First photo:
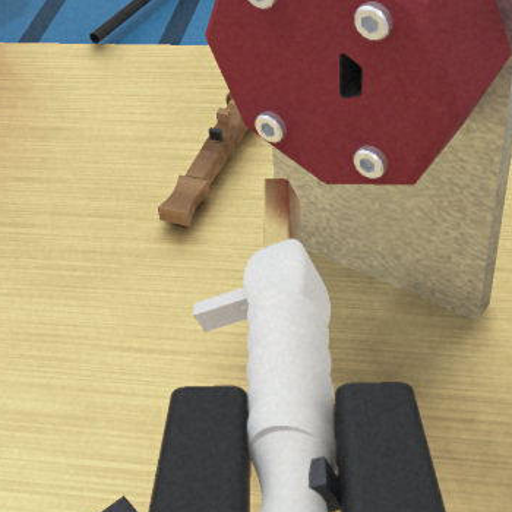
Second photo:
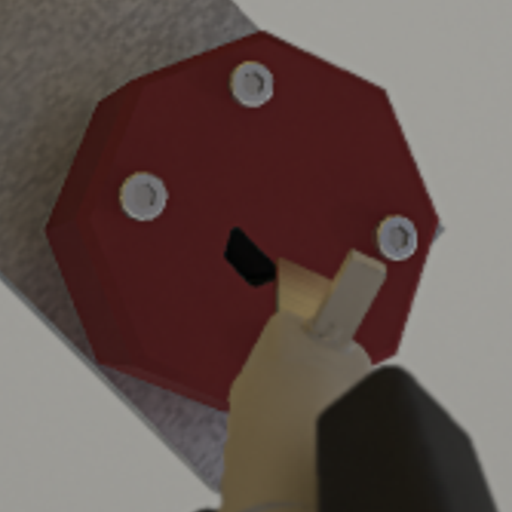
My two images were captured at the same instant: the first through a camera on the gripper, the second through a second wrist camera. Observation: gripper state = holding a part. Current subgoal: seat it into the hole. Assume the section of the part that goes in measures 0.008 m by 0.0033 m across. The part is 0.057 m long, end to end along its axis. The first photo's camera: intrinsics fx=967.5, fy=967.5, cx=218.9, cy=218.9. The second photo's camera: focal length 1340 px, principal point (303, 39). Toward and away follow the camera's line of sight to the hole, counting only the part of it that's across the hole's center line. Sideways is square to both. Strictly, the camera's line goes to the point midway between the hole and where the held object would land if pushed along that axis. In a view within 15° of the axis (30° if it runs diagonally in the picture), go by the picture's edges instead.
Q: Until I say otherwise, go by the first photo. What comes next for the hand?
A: Swing the part's back end 25 degrees left and 24 degrees to the far side, pivoting on its tip. Twist it 22 degrees clockwise, as seen from its back end. Move the part 5 mm left and 3 mm to the far side. Then slide it straight in.
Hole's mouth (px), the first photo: (350, 78)
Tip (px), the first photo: (284, 194)
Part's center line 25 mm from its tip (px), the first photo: (288, 317)
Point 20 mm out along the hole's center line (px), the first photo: (285, 145)
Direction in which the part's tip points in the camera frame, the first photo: [0.03, -0.63, 0.77]
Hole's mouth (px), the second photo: (249, 260)
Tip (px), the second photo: (304, 283)
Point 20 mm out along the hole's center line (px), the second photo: (308, 252)
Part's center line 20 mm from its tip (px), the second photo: (304, 377)
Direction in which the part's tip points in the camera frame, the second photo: [0.00, -0.25, 0.97]
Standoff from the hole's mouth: 29 mm
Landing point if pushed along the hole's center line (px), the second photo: (217, 291)
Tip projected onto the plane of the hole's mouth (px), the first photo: (381, 89)
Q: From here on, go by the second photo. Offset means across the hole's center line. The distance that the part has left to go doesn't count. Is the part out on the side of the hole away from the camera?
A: No
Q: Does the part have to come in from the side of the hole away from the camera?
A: No
